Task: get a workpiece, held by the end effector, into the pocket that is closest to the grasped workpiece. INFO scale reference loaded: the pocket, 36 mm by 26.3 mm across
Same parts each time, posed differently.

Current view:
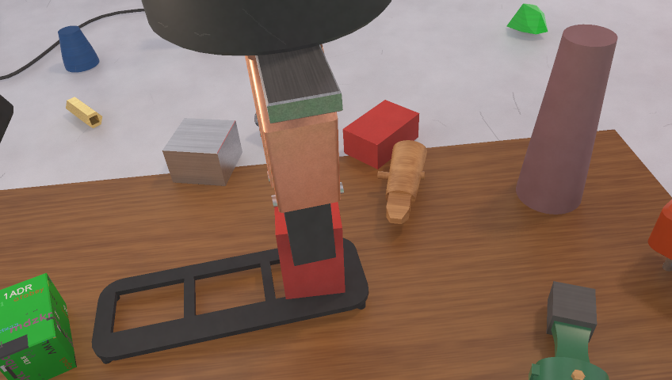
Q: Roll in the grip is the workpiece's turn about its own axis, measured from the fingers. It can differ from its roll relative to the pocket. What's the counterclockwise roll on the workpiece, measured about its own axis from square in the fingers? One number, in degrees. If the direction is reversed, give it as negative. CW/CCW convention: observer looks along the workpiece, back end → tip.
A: -6
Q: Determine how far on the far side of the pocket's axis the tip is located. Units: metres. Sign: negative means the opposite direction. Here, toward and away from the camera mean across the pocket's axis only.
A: -0.0075
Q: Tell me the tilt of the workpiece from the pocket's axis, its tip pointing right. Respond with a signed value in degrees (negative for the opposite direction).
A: -1
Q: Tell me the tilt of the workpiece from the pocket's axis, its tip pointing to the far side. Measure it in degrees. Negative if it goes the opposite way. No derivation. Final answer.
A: 1
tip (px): (314, 280)
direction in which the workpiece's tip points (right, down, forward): [0.04, 0.75, 0.66]

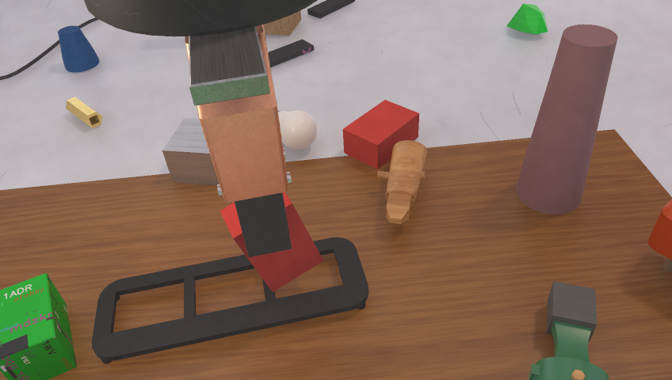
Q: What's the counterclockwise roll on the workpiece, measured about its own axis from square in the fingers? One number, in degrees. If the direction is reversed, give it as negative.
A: 14
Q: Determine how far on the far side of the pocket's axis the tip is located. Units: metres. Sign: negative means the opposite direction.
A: -0.0009
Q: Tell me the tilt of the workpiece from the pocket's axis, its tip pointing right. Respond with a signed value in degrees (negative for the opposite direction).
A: 14
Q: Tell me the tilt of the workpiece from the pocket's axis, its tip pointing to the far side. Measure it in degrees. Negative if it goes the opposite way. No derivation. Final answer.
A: 4
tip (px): (290, 263)
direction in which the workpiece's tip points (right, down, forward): [0.29, 0.64, 0.71]
